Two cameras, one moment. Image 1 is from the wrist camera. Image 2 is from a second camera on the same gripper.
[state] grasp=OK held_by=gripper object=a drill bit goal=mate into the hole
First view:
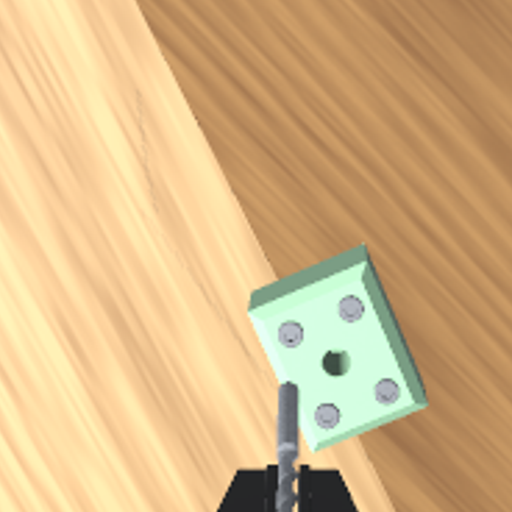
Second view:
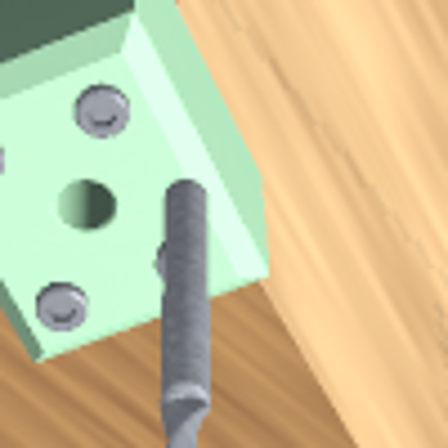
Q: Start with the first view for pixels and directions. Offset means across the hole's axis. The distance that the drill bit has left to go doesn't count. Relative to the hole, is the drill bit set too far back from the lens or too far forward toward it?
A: Too far back from the lens, 3.6 mm.
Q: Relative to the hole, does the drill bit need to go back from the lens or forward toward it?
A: Forward toward the lens, 3.6 mm.
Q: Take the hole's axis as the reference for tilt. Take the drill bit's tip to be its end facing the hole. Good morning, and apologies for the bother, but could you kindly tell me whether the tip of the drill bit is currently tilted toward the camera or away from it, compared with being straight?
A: Toward
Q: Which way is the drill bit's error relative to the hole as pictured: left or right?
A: Left
